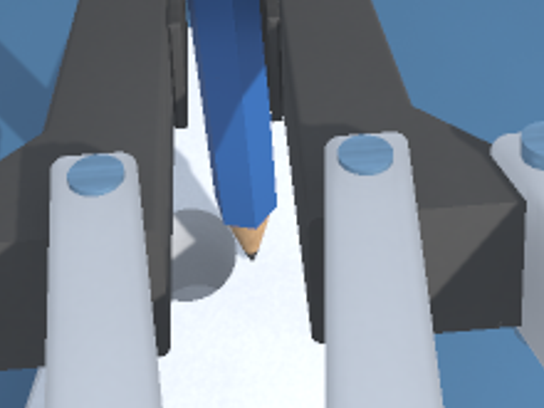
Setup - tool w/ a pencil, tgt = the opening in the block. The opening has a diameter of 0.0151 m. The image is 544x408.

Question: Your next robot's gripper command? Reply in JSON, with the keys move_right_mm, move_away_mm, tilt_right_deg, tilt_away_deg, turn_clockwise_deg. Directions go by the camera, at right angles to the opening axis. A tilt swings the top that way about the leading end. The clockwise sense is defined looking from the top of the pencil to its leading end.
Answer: {"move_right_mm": -9.8, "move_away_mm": 2.6, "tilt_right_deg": 2, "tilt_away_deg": 0, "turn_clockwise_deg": 0}
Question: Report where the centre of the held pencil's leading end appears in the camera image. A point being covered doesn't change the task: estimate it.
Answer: [252, 258]
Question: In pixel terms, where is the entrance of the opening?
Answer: [188, 253]
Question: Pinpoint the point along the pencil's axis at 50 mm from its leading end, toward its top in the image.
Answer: [230, 62]
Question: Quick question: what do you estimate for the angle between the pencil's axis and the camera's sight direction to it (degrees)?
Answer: 28°
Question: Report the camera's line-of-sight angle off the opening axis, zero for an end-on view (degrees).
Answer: 28°
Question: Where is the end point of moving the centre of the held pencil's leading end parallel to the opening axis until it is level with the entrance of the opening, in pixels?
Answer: [252, 263]
